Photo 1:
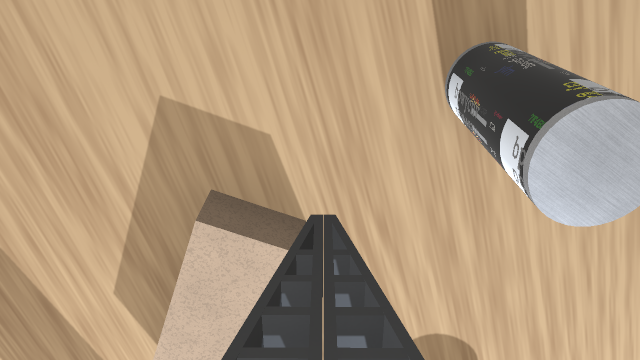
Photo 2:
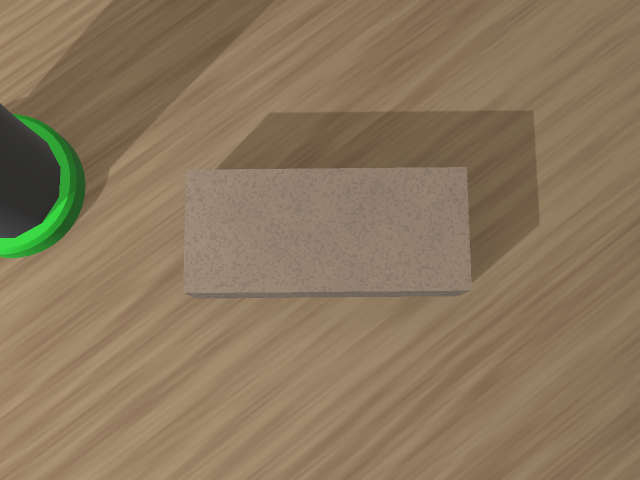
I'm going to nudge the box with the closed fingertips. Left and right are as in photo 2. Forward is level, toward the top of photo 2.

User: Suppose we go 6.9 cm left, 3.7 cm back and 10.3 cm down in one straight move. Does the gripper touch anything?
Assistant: No.
